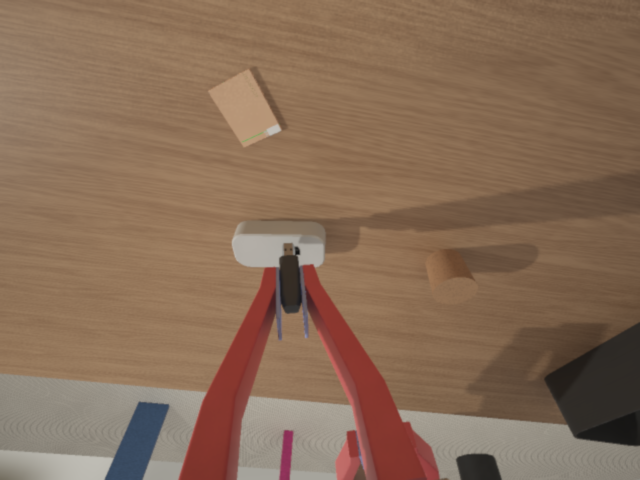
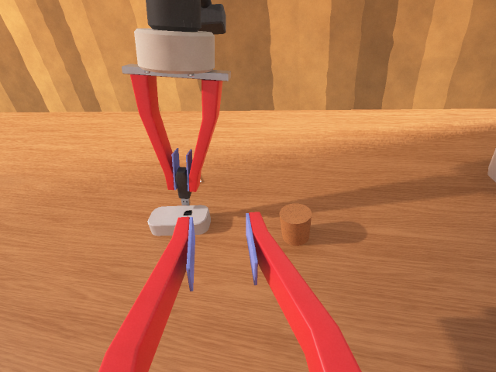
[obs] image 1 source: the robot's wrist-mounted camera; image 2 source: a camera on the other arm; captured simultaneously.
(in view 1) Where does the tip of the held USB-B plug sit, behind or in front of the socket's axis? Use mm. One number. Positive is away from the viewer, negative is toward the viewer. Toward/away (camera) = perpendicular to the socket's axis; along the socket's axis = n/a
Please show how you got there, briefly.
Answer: View 1: tip at (288, 246), socket at (293, 250)
View 2: tip at (186, 203), socket at (188, 212)
Let g be the gap along the axis, d the offset away from view 1's camera, and s the offset to the right in view 1
s ≈ -3.9 mm
In view 1 it looks -2.2 mm out along the axis: 0.7 g + 0.72 d + 0.01 s = -2.2
In view 2 it looks 10.2 mm out along the axis: 0.8 g - 0.51 d - 0.32 s = 10.2
Solving: g = 5.7 mm, d = -8.6 mm
Answer: -8.6
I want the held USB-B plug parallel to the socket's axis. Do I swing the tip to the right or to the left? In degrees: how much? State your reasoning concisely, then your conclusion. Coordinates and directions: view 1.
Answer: Tip at (288, 246)
30 mm back along its center line: (290, 286)
If it were straight, that would be at (282, 283)
The difference has a component of 8.2 px to the right
At about 1.78 px/mm, that's 8.2 / 1.78 = 4.6 mm
Its back end leans asin(4.6 / 30) = 9° that way, so its tip points to the left
Answer: right, 9°
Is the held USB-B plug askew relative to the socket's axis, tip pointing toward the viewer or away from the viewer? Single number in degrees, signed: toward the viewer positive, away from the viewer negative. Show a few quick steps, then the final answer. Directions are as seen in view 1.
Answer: Tip at (288, 246)
30 mm back along its center line: (290, 286)
If it were straight, that would be at (282, 283)
The difference has a component of 2.9 px away from the viewer
At about 1.15 px/mm, that's 2.9 / 1.15 = 2.5 mm
Its back end leans asin(2.5 / 30) = 5° that way, so its tip points toward the viewer
Answer: 5
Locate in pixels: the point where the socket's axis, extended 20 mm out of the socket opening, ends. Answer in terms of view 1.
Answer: (290, 273)
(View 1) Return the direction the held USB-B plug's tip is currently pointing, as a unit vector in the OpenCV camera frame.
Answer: [-0.11, -0.74, 0.67]
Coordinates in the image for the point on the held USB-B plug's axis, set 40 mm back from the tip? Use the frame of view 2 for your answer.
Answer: (182, 173)
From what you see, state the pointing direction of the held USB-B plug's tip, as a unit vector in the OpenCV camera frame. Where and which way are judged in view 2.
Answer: [-0.03, 0.74, 0.67]
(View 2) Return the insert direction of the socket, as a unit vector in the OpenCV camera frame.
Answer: [0.10, 0.81, 0.58]
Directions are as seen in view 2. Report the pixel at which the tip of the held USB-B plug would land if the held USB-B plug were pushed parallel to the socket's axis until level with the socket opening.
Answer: (187, 207)
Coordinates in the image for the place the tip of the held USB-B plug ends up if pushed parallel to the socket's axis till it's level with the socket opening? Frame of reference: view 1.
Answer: (289, 240)
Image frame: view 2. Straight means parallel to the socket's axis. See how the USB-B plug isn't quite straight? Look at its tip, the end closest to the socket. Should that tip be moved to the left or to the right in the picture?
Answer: Right
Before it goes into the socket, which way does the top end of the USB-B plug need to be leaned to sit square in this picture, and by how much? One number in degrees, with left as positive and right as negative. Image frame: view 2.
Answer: 5°
